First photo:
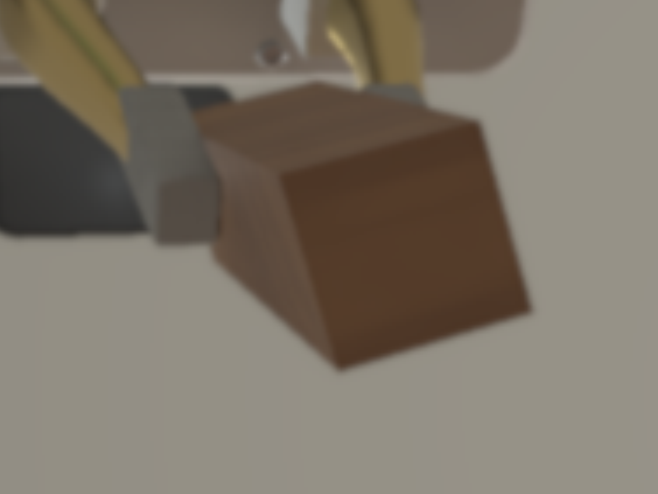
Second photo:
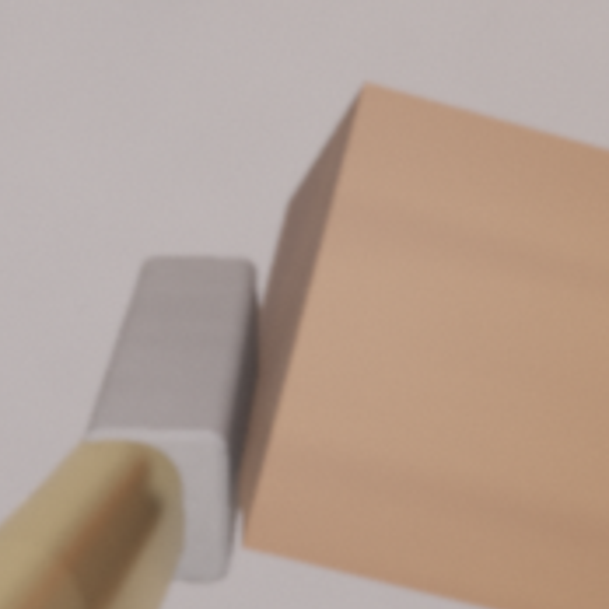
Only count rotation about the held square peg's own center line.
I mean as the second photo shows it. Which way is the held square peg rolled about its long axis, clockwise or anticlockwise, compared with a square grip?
Clockwise

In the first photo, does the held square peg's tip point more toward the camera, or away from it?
Toward

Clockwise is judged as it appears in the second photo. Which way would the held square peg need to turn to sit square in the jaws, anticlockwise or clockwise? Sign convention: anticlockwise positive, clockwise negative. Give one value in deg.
14

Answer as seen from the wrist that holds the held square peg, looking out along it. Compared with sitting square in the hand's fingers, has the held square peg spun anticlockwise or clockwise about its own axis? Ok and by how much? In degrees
14° clockwise

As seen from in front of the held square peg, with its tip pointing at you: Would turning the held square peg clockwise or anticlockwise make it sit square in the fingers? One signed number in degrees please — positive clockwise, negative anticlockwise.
14
